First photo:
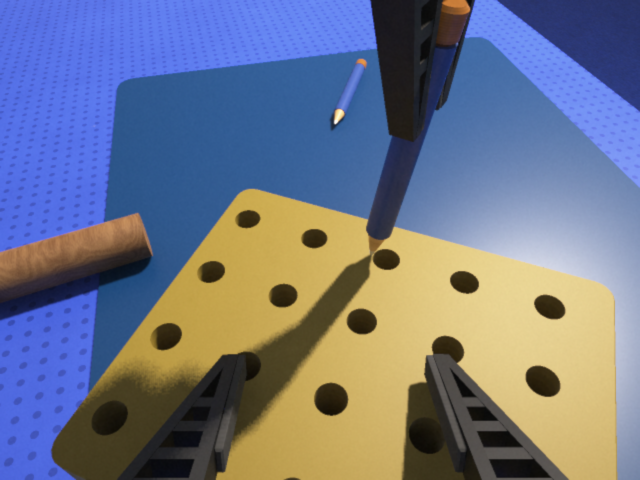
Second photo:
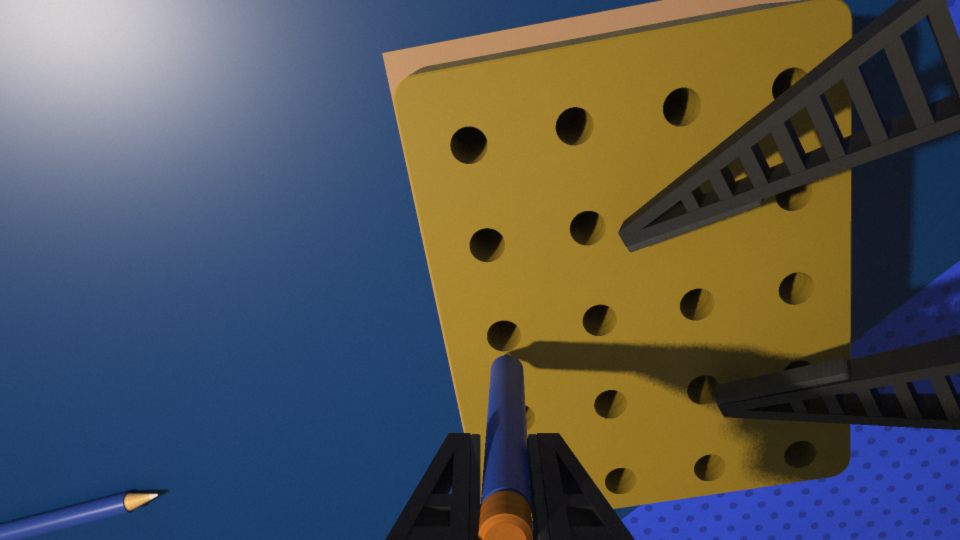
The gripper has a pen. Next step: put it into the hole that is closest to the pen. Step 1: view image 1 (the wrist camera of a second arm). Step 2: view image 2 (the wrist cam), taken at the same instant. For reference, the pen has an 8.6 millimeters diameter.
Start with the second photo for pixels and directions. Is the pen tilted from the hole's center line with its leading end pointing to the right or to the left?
Right

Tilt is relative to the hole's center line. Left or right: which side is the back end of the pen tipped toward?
Left

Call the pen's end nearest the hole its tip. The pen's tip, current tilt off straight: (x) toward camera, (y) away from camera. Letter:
y

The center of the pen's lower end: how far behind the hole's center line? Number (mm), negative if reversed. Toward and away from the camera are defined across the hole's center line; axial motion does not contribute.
+5

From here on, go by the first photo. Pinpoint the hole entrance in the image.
[386, 259]

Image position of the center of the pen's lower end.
[371, 254]

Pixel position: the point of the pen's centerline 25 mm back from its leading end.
[387, 204]

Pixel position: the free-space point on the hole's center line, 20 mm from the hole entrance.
[392, 218]

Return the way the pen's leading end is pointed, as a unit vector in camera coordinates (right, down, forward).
[-0.12, 0.65, 0.75]

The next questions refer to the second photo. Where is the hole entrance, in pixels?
[503, 336]

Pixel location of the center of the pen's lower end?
[507, 353]

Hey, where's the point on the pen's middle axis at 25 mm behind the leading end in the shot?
[506, 388]

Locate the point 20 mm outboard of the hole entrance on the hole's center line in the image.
[506, 369]

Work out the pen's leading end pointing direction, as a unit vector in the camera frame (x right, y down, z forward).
[0.04, -0.22, 0.98]

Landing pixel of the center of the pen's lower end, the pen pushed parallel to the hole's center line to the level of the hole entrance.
[507, 353]

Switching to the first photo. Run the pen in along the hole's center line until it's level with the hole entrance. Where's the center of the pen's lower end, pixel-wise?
[371, 254]
